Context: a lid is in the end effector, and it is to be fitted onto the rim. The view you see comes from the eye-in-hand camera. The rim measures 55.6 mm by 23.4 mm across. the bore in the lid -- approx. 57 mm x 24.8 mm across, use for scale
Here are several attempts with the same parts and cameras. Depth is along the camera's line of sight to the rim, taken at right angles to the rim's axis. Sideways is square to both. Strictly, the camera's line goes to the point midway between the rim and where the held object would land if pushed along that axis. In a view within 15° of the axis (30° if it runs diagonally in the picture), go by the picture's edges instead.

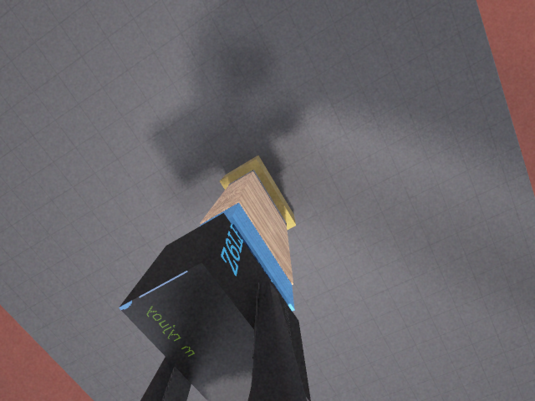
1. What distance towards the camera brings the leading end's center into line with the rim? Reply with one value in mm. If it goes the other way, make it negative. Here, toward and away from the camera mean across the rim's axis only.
-3.1

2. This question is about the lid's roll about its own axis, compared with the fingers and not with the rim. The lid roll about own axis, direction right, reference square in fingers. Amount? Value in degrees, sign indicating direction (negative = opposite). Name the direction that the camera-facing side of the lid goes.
0

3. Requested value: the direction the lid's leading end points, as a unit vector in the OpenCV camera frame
[0.00, -0.32, 0.95]

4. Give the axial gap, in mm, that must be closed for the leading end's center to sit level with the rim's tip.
11.6 mm

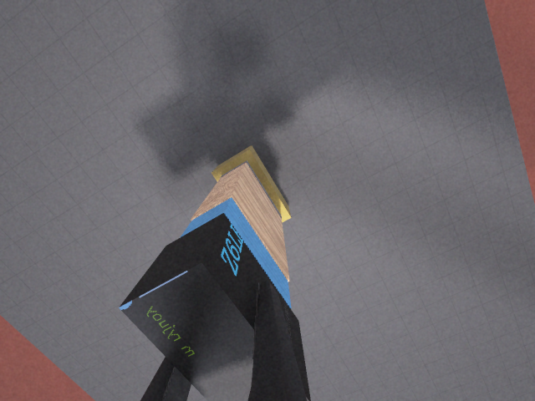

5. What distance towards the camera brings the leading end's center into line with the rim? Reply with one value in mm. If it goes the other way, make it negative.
0.0

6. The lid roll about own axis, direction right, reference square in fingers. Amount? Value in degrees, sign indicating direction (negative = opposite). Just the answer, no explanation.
0

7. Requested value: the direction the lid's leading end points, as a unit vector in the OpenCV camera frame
[0.00, -0.32, 0.95]

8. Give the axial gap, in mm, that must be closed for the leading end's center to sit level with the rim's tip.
6.0 mm

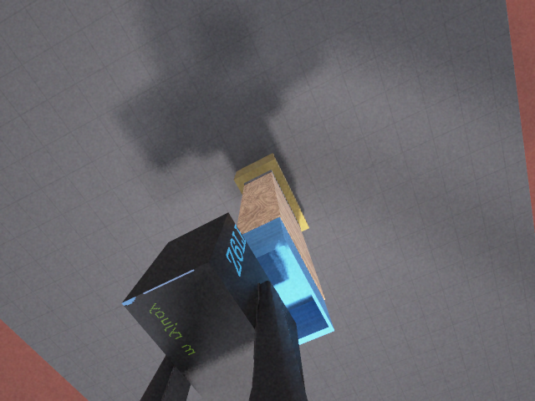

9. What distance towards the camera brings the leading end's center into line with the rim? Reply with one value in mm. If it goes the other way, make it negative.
-9.6

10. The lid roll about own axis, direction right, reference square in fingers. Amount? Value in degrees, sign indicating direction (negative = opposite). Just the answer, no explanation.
+3

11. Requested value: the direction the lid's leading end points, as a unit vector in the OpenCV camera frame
[0.00, -0.32, 0.95]

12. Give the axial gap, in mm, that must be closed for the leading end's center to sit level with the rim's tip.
2.3 mm

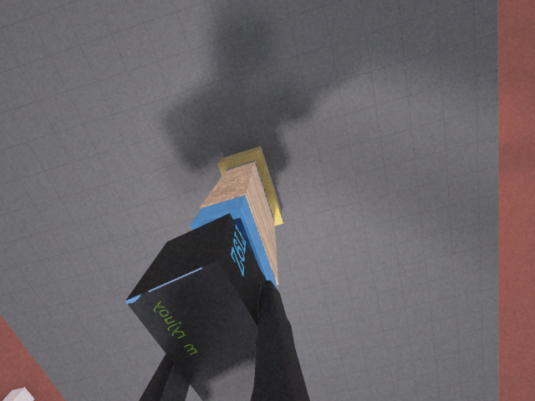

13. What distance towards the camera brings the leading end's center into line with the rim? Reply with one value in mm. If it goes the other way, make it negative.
-0.1

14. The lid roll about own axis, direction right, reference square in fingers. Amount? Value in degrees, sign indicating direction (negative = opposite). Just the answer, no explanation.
+6

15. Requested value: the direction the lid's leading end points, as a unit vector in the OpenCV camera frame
[-0.05, -0.30, 0.95]

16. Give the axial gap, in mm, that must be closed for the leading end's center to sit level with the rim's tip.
11.5 mm

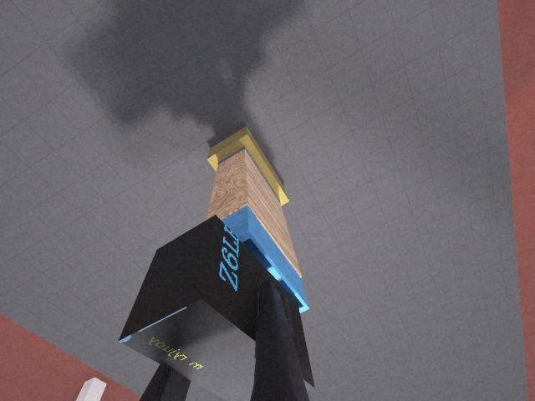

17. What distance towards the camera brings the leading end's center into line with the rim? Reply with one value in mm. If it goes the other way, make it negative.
-9.7

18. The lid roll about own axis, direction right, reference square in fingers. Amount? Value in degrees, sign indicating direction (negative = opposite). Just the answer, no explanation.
-3

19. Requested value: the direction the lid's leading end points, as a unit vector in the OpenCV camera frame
[-0.07, -0.53, 0.85]

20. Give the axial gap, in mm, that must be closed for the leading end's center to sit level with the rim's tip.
4.5 mm

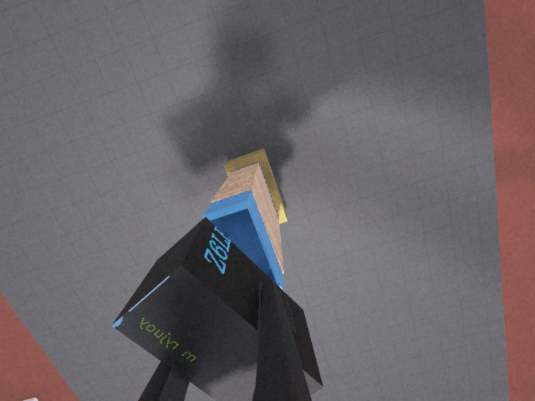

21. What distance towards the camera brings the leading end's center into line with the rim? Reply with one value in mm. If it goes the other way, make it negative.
+0.7

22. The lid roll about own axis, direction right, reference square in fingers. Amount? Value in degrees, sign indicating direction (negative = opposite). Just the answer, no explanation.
-11

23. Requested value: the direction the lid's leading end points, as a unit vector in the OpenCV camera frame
[-0.05, -0.30, 0.95]

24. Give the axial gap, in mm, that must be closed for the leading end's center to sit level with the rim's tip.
22.9 mm

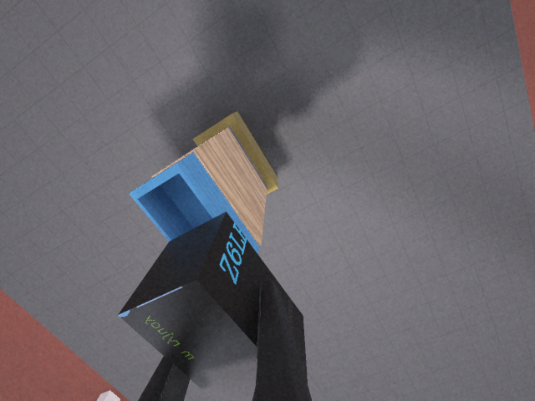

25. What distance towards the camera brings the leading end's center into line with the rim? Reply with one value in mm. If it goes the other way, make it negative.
+11.0

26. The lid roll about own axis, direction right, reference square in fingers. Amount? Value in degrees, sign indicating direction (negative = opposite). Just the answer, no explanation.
0

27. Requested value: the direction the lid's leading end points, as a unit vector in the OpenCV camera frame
[0.07, -0.44, 0.90]

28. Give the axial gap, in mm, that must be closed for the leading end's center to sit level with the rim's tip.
4.5 mm

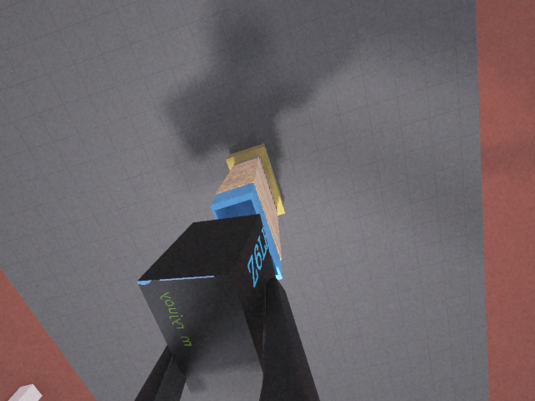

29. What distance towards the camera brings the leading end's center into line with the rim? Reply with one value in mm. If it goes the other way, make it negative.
-3.2

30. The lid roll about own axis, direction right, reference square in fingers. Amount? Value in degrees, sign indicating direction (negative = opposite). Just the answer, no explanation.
+19

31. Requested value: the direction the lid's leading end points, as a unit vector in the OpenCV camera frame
[0.18, -0.38, 0.91]

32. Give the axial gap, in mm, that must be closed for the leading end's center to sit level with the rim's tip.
38.3 mm
